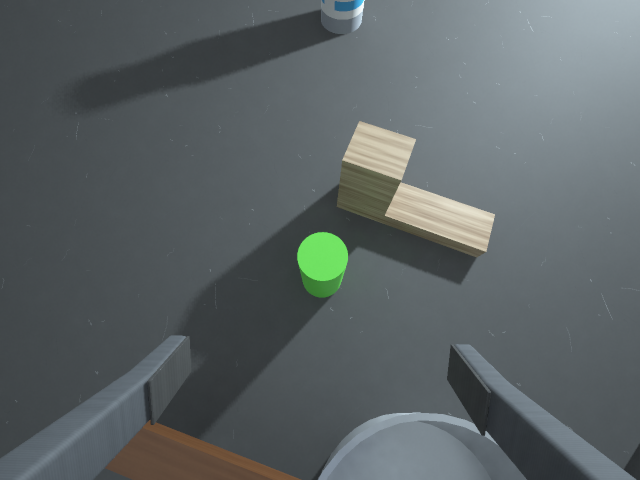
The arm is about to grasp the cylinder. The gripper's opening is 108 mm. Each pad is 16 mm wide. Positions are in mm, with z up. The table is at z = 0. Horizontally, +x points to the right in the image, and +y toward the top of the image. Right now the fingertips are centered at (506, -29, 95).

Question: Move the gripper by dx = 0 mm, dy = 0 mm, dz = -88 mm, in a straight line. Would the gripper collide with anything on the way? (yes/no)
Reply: yes

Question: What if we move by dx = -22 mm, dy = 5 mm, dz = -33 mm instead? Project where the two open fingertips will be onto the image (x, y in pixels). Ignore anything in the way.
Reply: (175, 342) and (381, 349)

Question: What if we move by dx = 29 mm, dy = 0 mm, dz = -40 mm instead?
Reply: (271, 353) and (473, 359)

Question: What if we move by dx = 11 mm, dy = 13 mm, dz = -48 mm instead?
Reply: (245, 330) and (432, 336)

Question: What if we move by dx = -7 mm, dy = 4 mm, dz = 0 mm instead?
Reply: (175, 343) and (430, 351)
